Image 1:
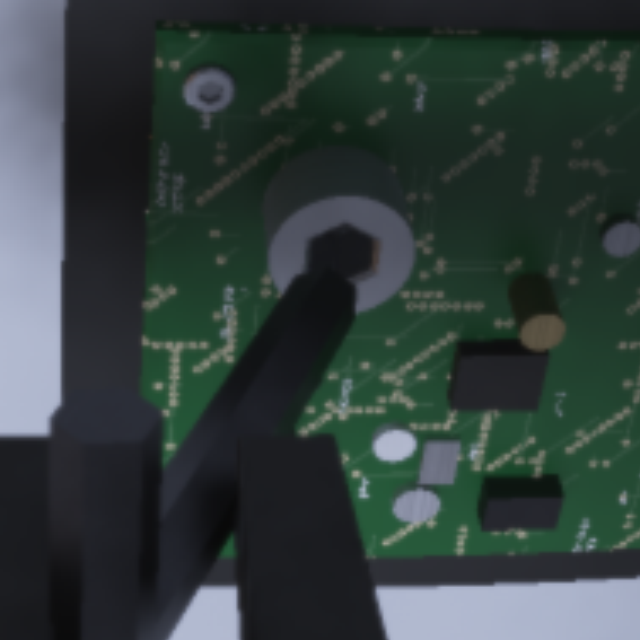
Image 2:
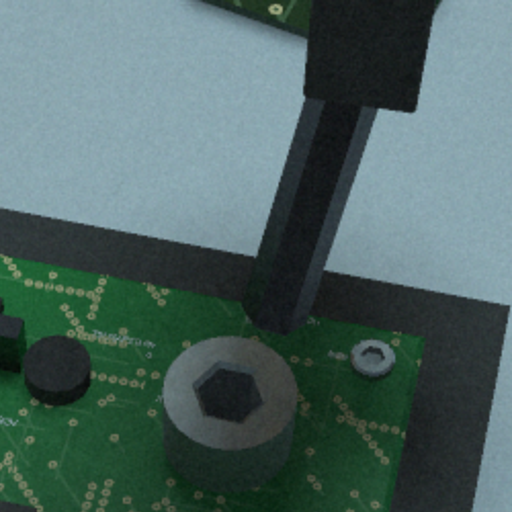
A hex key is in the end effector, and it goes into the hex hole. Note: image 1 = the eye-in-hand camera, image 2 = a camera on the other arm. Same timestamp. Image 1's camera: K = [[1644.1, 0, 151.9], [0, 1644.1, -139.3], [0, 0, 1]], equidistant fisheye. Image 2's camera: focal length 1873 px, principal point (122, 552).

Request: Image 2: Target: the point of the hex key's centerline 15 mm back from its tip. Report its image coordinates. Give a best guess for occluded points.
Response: (311, 197)
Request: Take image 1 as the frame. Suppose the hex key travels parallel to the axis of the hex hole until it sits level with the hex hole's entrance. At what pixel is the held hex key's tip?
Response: (315, 228)
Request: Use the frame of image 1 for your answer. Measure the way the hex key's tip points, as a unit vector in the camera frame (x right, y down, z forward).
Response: [0.36, -0.21, 0.91]
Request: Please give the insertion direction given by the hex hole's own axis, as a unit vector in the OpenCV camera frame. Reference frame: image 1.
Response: [0.00, -0.38, 0.93]
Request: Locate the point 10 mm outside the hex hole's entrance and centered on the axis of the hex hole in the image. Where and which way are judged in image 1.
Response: (352, 318)
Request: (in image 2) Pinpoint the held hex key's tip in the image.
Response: (272, 318)
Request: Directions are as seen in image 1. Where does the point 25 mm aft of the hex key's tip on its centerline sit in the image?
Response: (240, 433)
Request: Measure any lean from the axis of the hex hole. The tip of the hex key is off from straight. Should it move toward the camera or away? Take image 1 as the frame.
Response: toward
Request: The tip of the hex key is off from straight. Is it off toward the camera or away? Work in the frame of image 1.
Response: away
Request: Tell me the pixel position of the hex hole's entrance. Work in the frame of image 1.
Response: (342, 257)
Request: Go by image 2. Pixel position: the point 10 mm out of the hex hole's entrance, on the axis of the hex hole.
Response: (233, 340)
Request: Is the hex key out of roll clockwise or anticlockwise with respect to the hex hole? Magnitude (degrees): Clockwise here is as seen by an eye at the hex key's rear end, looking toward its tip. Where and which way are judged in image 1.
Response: anticlockwise, 2°
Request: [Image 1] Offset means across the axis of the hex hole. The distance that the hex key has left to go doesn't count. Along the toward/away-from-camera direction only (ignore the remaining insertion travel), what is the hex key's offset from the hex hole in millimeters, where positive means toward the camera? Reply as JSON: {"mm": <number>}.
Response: {"mm": 4}
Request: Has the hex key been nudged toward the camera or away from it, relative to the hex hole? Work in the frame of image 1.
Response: Toward it
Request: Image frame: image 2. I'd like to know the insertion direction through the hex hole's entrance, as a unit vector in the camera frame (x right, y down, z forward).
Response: [0.02, 0.47, 0.88]
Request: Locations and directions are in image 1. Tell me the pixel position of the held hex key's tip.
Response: (325, 296)
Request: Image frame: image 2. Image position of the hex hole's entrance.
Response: (230, 392)
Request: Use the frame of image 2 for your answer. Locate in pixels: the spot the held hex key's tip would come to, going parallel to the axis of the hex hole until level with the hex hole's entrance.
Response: (266, 376)
